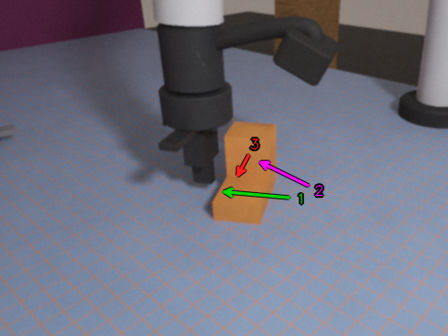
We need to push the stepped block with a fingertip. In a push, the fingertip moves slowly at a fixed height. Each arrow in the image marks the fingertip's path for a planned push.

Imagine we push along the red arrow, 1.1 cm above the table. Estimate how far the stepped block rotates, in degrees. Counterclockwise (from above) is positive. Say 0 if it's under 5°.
13

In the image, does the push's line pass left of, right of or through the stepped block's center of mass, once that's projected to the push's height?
Left of it

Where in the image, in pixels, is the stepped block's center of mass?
[249, 170]

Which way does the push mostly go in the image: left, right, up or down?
down

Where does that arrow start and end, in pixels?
From [248, 155] to [238, 175]
